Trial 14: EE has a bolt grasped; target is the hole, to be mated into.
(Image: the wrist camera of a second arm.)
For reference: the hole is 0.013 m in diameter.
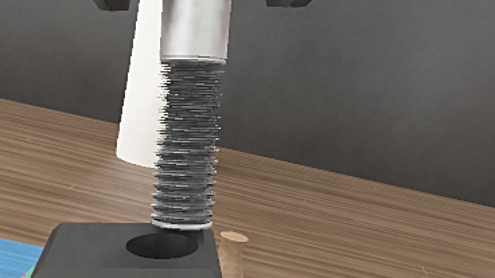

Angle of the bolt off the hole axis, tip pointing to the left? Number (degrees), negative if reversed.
3
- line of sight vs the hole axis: 69°
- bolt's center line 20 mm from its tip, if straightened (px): (184, 115)
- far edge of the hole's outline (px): (162, 233)
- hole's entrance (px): (161, 245)
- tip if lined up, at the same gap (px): (161, 239)
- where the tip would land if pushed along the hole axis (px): (181, 230)
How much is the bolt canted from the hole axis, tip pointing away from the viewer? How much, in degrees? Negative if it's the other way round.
-9
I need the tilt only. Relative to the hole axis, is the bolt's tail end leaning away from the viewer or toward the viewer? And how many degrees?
away, 9°
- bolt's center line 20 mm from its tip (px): (188, 113)
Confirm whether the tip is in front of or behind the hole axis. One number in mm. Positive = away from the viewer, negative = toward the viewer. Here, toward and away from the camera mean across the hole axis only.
7.9
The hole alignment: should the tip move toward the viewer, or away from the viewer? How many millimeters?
toward, 7.9 mm
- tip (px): (181, 224)
